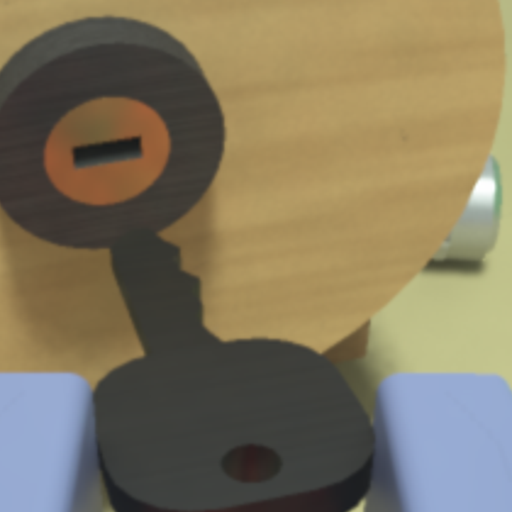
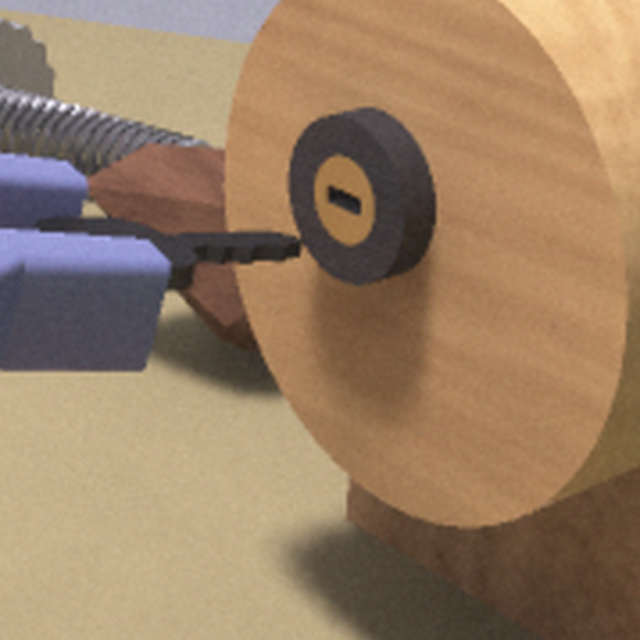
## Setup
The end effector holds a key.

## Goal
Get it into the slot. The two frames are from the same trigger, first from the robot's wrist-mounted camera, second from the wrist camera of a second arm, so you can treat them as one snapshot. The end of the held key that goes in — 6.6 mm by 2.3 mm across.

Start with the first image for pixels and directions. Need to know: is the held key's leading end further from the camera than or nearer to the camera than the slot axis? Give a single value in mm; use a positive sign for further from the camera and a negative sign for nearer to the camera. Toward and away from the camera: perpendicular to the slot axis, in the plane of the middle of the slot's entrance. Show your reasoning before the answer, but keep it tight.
The first image: tip at (139, 239), slot at (107, 152)
The second image: tip at (297, 246), slot at (344, 200)
Let g be the gap along the axis, d the offset away from the first image's camera, and s the offset to the right in the first image
s ≈ 0.2 mm
In the first image it looks 8.9 mm out along the axis: 0.55 g + 0.84 d = 8.9
In the second image it looks 7.8 mm out along the axis: 0.77 g + 0.18 d - 0.61 s = 7.8
Solving: g = 9.2 mm, d = 4.6 mm
Answer: +4.6
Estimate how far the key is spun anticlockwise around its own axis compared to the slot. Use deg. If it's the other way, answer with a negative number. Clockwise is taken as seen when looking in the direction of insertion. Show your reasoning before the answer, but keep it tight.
Across its tip, its midline runs from (129, 241) to (149, 238)
Matched to the slot, that would run from (129, 241) to (149, 237)
So it's rolled about 2° clockwise
Answer: -2
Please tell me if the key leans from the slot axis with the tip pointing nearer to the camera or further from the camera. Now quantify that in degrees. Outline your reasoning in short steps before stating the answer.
Tip at (139, 239)
30 mm back along its center line: (222, 419)
If it were straight, that would be at (220, 476)
The difference has a component of 47.7 px nearer to the camera
At about 8.56 px/mm, that's 47.7 / 8.56 = 5.6 mm
Its tail end leans asin(5.6 / 30) = 11° that way, so its tip points further from the camera
Answer: Further, 11°
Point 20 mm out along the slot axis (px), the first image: (148, 274)
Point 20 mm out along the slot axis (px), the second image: (232, 229)
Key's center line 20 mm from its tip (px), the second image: (185, 250)
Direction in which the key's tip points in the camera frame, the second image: [0.67, 0.05, 0.74]
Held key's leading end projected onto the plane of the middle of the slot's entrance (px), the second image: (347, 232)
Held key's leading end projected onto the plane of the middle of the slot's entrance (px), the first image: (121, 186)
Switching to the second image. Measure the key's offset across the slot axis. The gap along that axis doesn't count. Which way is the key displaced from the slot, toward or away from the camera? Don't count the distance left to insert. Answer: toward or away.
away
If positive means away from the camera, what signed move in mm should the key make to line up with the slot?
-1.1 mm
